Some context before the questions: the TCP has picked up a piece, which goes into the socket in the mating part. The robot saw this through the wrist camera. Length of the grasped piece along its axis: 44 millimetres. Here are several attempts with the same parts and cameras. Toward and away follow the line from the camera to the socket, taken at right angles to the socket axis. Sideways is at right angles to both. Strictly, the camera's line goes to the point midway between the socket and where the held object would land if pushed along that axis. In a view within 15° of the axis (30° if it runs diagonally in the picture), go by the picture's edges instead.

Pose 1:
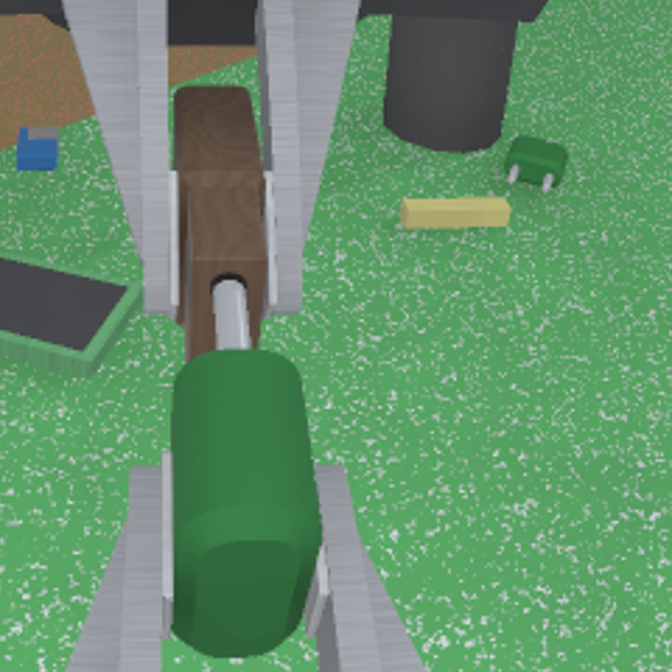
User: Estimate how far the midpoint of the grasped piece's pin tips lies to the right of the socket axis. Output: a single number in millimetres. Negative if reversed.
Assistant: 0.0
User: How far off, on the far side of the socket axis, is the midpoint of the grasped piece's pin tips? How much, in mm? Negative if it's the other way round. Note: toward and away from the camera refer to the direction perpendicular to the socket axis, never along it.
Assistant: 0.0
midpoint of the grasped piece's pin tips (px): [225, 338]

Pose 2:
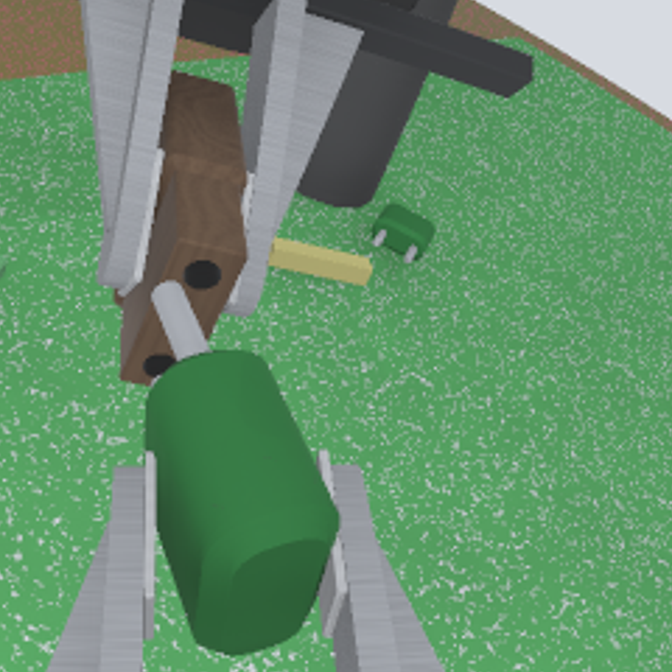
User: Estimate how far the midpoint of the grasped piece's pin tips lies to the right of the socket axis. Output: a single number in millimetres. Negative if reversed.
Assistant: -2.4
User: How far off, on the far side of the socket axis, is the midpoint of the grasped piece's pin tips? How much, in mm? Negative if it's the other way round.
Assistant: 0.6
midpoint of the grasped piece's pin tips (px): [164, 338]

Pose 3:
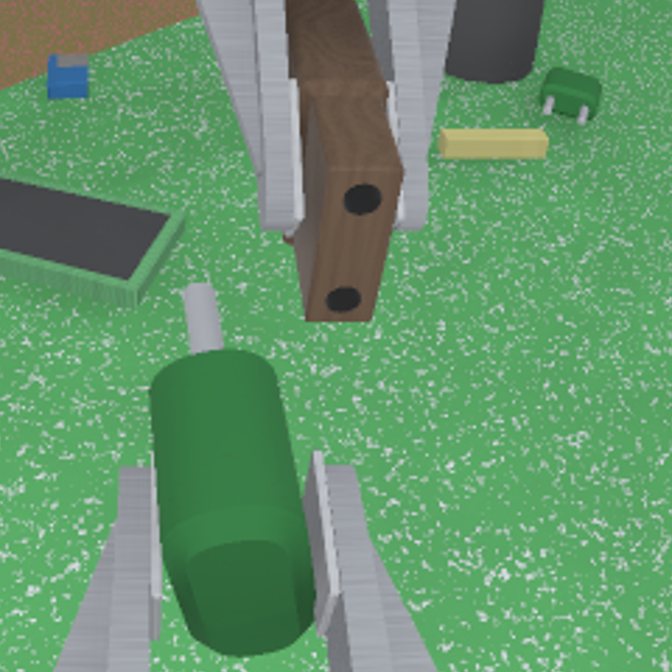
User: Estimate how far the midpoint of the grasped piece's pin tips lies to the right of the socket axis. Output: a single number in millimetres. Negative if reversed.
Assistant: -21.8
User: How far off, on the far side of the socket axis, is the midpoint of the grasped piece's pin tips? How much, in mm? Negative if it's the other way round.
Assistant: 10.1
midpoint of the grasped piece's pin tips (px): [209, 339]

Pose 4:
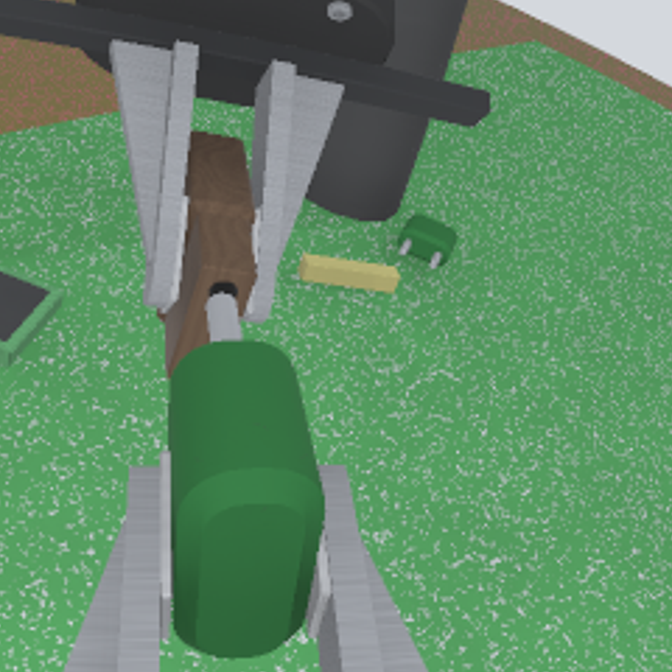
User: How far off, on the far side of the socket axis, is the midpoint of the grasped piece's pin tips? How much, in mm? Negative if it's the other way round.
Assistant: -22.8
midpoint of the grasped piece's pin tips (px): [218, 357]

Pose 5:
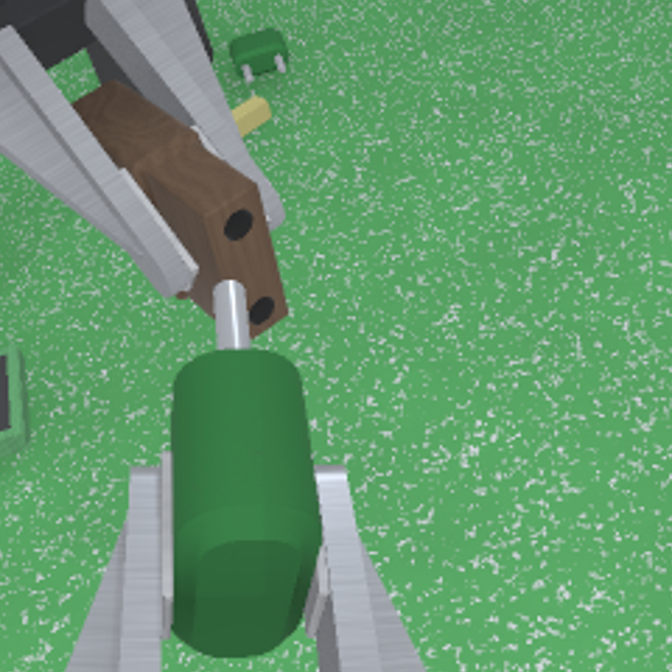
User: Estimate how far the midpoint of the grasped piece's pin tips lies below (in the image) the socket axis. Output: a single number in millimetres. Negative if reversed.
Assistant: 10.5
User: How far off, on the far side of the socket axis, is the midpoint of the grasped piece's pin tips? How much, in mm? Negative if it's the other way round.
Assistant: -7.9
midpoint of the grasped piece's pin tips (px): [225, 338]
